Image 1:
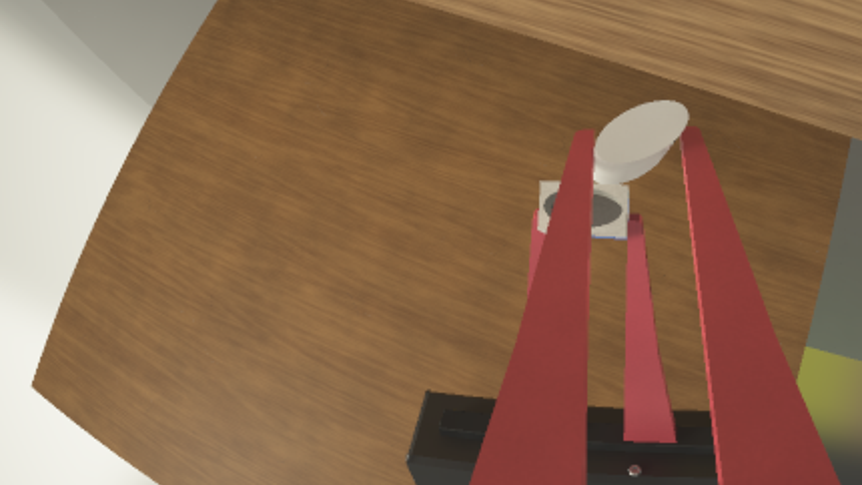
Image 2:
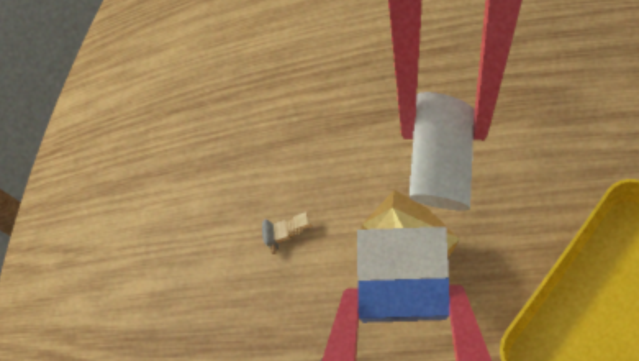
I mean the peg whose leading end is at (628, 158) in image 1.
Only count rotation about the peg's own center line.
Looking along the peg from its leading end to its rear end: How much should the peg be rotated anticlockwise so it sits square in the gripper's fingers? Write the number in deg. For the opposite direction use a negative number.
25
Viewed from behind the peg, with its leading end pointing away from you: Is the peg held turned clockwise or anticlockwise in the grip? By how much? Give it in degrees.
Anticlockwise, 25°
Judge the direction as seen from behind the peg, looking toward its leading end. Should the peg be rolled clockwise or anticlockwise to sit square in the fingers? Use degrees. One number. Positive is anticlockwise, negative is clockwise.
-25
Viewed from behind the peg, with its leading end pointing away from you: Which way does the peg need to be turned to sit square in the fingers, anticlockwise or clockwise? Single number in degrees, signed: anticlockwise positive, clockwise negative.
-25
